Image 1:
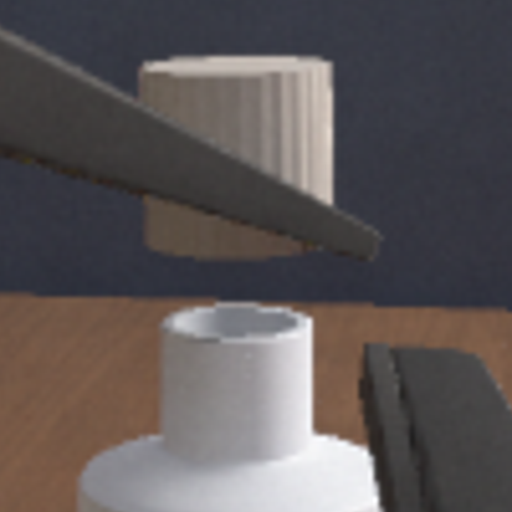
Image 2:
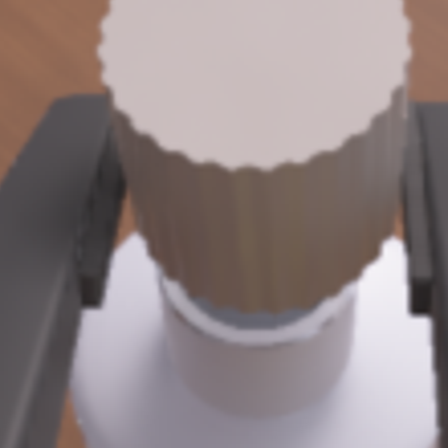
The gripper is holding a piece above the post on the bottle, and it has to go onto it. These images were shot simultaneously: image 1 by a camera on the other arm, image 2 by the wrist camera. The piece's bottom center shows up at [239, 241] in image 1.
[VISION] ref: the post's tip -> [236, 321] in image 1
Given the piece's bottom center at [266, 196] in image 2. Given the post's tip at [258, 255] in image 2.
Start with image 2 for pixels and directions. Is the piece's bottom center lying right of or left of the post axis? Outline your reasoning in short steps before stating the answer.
Bottom at [266, 196], post at [258, 255]
Gap along the axis ≈ 13.2 mm
Pushed straight on, it lands at [267, 256]
Its miss has a component of 9.6 px right
Scale that way ≈ 8.49 px/mm
Offset = 9.6 / 8.49 = 1.1 mm
So: right

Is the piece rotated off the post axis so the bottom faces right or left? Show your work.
Bottom at [266, 196]
20 mm back along its center line: [258, 88]
If it were straight, that would be at [264, 89]
The difference has a component of 5.9 px left
At about 10.13 px/mm, that's 5.9 / 10.13 = 0.6 mm
Its top leans asin(0.6 / 20) = 2° that way, so its bottom points right
So: right
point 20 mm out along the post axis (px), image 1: [235, 197]
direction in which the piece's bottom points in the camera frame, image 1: [0.04, 0.95, 0.30]
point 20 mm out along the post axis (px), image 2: [255, 161]
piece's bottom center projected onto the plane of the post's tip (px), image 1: [240, 323]

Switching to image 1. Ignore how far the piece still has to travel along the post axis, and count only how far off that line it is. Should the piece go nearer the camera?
No
